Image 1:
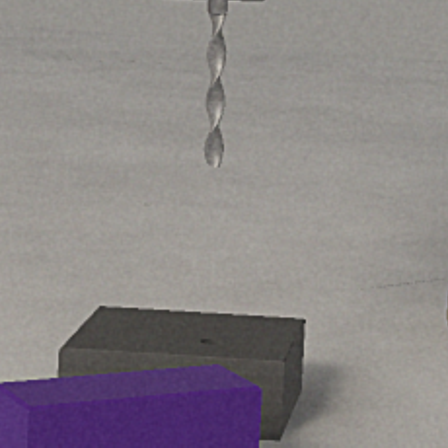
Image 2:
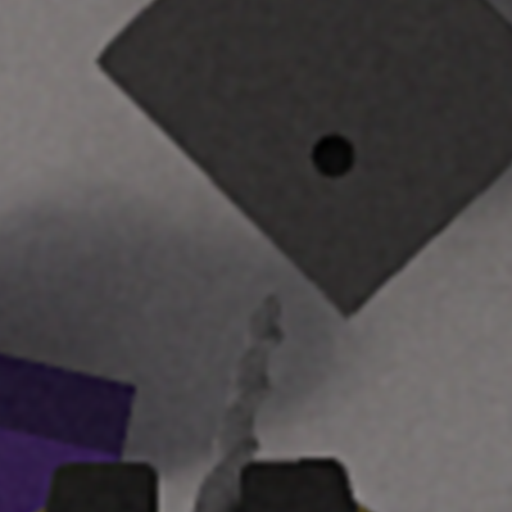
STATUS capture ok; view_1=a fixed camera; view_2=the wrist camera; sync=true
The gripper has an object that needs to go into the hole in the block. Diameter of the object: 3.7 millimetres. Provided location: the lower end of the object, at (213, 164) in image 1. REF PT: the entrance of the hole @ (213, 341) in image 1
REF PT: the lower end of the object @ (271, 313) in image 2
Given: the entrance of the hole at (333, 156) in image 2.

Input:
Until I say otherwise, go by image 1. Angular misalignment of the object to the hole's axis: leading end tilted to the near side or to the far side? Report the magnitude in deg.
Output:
Far side, 10°
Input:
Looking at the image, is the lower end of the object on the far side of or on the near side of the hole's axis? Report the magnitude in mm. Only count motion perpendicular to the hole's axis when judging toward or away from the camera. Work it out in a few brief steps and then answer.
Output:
Image 1: leading end at (213, 164), hole at (213, 341)
Image 2: leading end at (271, 313), hole at (333, 156)
Let g be the gap along the axis, d the offset away from image 1's camera, and s the offset to the right in image 1
s ≈ -2.0 mm
In image 1 it looks 32.7 mm out along the axis: 0.97 g + 0.23 d = 32.7
In image 2 it looks -9.3 mm across the axis (right is positive): 0.8 d + 0.61 s = -9.3
Solving: g = 36.1 mm, d = -10.1 mm
So: Near side, 10.1 mm
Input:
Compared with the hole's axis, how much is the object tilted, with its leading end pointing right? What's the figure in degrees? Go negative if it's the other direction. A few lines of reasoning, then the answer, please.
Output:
Leading end at (213, 164)
30 mm back along its center line: (217, 10)
If it were straight, that would be at (222, 5)
The difference has a component of 4.3 px left
At about 5.42 px/mm, that's 4.3 / 5.42 = 0.8 mm
Its back end leans asin(0.8 / 30) = 2° that way, so its leading end points right
So: 2
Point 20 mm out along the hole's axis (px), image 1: (219, 238)
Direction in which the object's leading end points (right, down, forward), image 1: [-0.06, 0.97, 0.22]
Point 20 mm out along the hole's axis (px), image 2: (344, 198)
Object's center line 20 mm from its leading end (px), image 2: (242, 424)
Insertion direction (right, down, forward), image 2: [0.05, -0.04, 1.00]
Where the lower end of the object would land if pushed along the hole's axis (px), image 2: (266, 213)
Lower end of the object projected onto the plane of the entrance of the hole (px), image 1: (202, 353)
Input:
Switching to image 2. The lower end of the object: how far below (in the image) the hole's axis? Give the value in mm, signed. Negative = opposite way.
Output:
6.8
